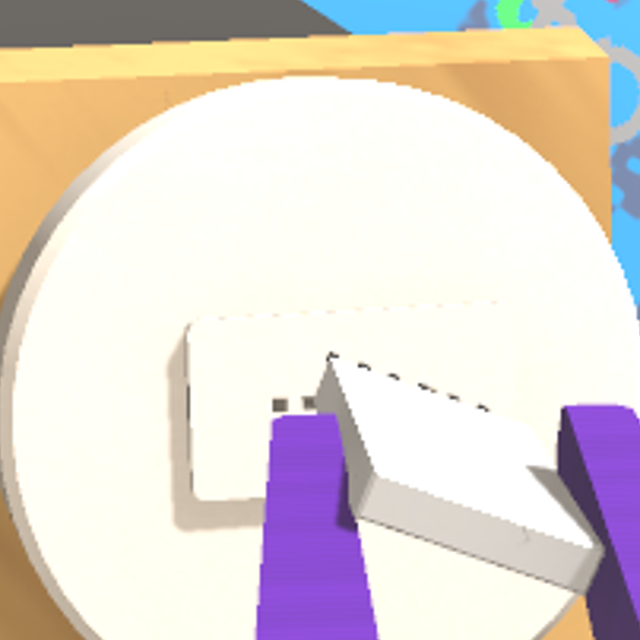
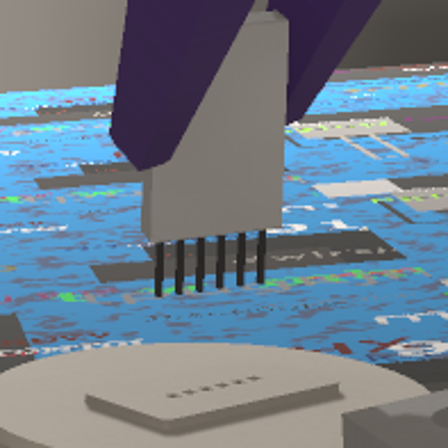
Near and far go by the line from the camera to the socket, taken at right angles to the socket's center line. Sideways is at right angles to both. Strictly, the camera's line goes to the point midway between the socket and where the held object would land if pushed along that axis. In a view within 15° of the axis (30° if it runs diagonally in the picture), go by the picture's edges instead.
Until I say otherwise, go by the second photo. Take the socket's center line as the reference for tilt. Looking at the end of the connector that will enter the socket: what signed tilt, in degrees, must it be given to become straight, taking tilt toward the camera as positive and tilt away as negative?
11°
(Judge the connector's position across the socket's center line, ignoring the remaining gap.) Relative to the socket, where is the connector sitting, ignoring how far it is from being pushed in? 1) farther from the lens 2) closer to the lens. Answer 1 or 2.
1
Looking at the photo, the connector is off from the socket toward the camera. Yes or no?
No
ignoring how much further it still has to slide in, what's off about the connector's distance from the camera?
it's too far
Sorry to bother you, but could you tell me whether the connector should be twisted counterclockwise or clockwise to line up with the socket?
Counterclockwise
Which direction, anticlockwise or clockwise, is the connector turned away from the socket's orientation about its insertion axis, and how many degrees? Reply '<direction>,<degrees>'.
clockwise,22
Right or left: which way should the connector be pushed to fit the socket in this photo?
It should be pushed to the right.
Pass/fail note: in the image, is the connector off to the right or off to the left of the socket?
Off to the left
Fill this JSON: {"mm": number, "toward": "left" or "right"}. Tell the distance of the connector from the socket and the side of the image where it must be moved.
{"mm": 1, "toward": "right"}
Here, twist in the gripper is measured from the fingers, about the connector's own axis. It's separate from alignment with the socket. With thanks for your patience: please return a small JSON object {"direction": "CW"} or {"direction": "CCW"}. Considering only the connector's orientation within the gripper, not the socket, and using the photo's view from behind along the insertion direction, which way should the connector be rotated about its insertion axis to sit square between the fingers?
{"direction": "CCW"}
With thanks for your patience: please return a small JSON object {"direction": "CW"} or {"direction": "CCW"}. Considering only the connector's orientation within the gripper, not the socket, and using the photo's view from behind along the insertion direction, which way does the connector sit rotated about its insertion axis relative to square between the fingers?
{"direction": "CW"}
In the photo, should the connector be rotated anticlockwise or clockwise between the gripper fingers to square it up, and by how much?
It should be rotated 22° anticlockwise between the fingers.
